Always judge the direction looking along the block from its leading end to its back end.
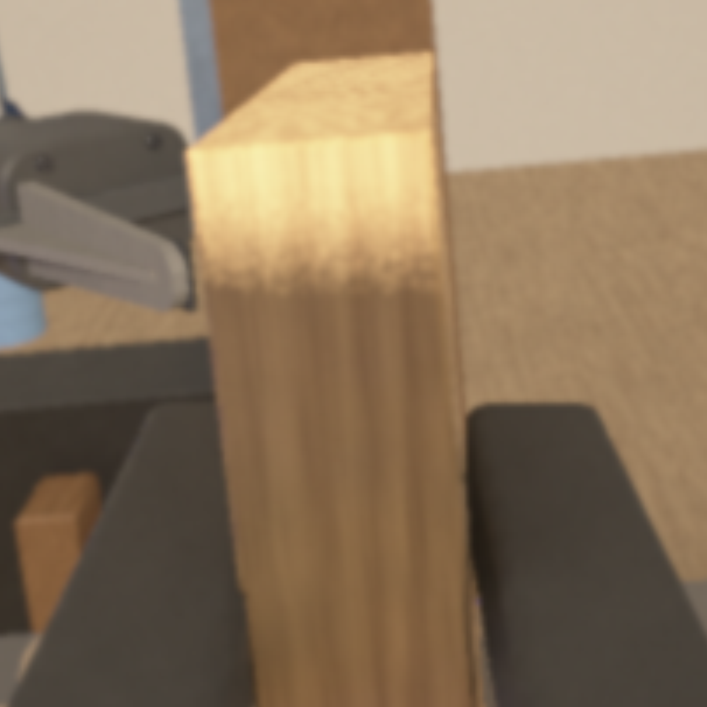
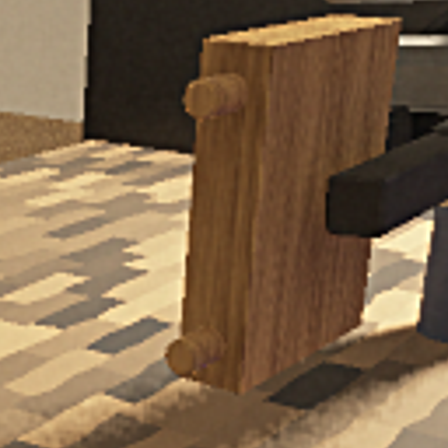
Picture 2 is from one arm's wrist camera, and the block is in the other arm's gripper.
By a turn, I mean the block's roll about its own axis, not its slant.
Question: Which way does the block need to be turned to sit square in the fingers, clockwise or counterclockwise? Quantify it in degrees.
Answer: Counterclockwise, 5°
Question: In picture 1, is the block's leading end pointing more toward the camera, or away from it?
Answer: Away
